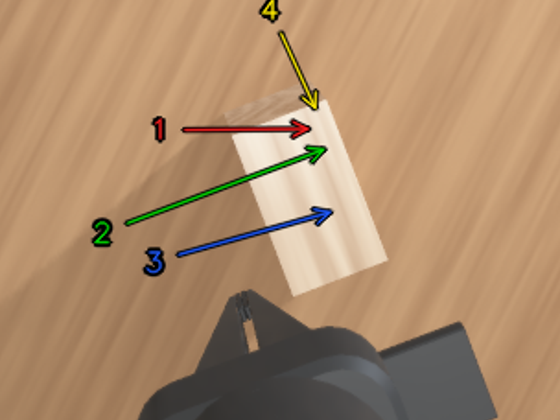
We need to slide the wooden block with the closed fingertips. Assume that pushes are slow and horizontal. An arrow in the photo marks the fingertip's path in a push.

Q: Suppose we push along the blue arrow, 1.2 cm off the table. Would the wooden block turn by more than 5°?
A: Yes
